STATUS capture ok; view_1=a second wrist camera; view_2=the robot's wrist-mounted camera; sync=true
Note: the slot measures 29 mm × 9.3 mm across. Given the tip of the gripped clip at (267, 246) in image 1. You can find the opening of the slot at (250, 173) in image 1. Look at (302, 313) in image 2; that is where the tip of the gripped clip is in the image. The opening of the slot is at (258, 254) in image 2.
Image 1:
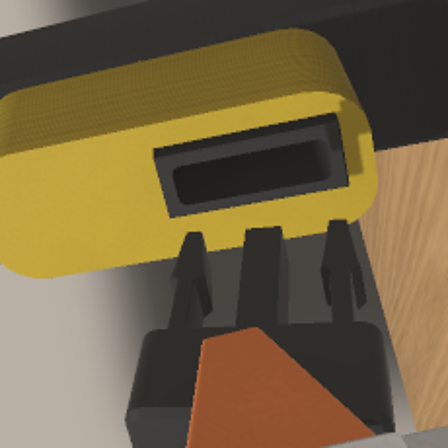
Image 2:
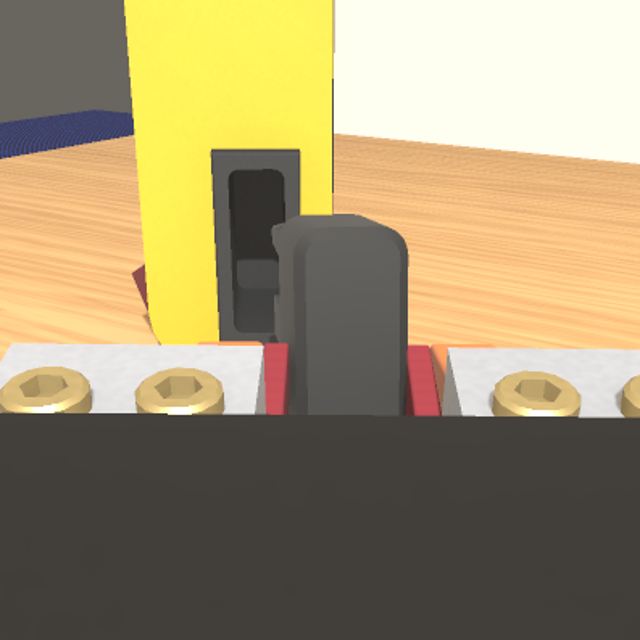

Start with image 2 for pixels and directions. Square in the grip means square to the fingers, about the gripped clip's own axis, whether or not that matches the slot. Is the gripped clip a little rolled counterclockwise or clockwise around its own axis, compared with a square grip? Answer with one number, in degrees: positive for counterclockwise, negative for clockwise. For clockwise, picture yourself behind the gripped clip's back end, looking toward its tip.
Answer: 1
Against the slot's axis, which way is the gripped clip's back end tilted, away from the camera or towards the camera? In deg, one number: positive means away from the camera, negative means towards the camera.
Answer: -9
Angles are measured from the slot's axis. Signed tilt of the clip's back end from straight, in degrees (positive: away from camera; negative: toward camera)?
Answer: -9°
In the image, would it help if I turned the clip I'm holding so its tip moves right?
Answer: Yes
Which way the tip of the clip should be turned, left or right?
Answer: It should be turned to the right.
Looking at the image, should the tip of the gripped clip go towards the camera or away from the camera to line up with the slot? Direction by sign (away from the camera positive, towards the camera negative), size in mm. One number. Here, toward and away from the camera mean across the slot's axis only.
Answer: 0
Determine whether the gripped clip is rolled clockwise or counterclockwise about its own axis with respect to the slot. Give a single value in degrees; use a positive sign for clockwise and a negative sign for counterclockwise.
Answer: 0
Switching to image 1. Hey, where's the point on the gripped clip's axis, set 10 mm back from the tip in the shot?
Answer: (265, 283)
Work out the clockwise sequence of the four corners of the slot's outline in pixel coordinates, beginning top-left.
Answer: (170, 168), (326, 137), (333, 178), (180, 206)
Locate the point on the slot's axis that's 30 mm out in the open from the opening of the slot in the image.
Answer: (273, 271)
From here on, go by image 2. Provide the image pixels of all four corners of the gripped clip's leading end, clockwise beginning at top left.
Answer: (271, 225), (329, 224), (331, 396), (276, 398)
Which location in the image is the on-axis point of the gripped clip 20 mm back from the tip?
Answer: (321, 342)
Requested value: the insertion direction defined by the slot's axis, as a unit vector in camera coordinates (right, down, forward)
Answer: [-0.09, -0.40, 0.91]
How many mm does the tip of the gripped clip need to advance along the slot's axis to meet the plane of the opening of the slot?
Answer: 31 mm
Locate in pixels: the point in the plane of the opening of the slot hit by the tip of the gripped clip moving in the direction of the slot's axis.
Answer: (294, 253)
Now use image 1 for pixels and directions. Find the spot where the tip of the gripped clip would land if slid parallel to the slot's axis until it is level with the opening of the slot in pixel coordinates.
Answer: (244, 146)
